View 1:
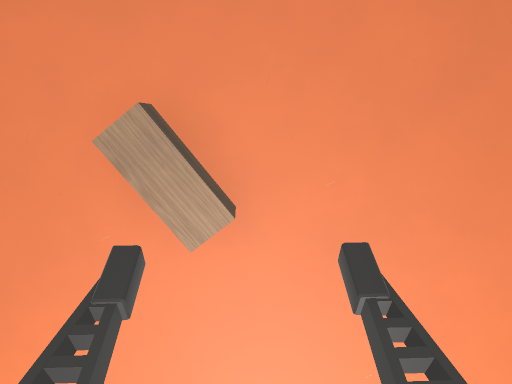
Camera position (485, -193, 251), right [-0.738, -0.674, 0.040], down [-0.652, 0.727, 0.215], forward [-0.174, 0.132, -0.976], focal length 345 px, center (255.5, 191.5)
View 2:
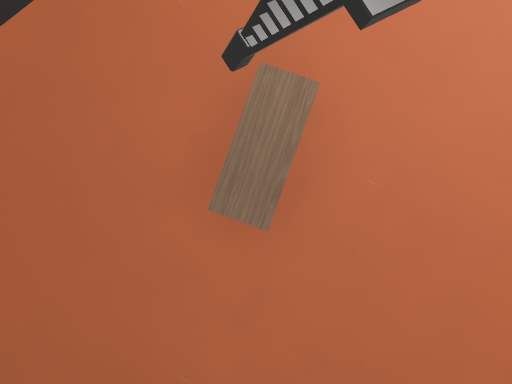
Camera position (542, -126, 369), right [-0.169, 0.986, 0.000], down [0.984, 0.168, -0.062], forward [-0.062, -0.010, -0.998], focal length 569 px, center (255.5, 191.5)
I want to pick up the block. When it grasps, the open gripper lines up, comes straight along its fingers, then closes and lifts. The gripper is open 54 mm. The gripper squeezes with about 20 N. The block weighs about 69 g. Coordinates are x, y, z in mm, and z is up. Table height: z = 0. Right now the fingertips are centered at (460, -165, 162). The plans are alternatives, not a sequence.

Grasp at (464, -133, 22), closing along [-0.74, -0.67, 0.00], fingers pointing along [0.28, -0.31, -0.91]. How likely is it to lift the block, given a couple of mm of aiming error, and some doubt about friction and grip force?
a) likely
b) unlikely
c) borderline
b

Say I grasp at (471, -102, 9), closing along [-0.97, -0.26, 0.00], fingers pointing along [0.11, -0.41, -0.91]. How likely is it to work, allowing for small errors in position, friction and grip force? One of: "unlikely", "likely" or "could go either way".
unlikely

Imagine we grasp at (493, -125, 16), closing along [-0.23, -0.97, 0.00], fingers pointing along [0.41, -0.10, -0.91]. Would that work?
Yes
